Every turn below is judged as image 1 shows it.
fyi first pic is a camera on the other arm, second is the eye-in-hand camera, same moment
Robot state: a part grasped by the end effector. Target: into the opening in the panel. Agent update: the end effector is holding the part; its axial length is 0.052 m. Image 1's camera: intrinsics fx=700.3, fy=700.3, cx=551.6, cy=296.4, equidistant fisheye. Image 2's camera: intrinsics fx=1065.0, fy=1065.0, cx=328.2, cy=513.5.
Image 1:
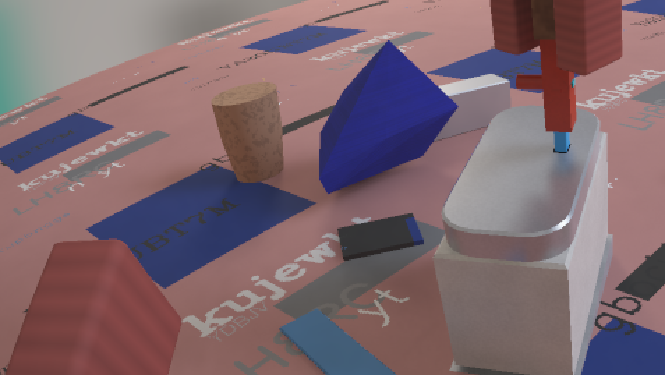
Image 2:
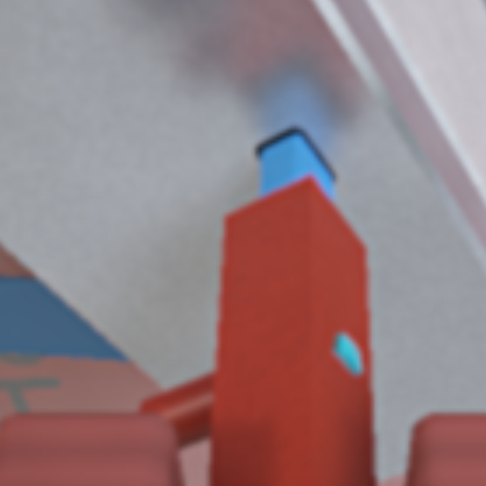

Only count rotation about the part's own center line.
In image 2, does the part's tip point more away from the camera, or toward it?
away
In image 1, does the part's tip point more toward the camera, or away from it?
away
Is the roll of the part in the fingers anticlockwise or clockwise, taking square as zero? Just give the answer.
anticlockwise
